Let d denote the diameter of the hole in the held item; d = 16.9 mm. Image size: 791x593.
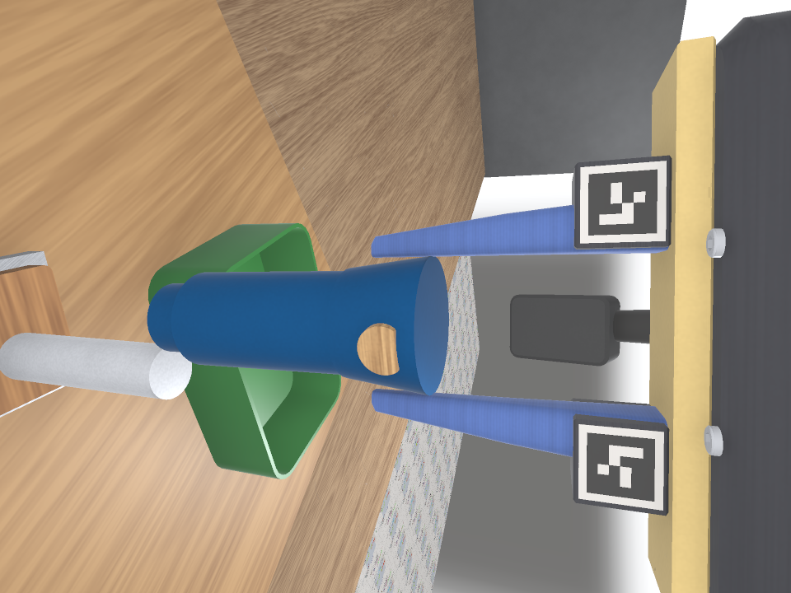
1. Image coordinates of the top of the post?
(171, 372)
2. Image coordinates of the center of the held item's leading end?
(174, 317)
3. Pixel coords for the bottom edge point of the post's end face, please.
(167, 399)
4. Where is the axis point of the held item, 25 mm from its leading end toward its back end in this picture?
(245, 319)
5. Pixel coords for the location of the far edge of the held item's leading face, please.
(199, 321)
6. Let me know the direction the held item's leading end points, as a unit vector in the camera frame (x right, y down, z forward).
[-0.95, 0.00, 0.32]
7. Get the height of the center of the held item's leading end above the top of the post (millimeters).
1.8
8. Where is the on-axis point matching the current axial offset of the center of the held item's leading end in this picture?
(176, 372)
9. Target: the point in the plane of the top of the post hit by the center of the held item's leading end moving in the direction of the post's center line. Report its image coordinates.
(170, 317)
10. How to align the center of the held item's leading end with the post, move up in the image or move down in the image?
down
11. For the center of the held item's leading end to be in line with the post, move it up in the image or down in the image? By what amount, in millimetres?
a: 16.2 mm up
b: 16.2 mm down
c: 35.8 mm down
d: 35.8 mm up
b
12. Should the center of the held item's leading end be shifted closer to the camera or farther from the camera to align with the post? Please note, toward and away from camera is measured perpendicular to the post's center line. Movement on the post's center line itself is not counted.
farther
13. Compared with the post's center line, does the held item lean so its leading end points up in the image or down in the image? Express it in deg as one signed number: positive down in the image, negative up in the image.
1
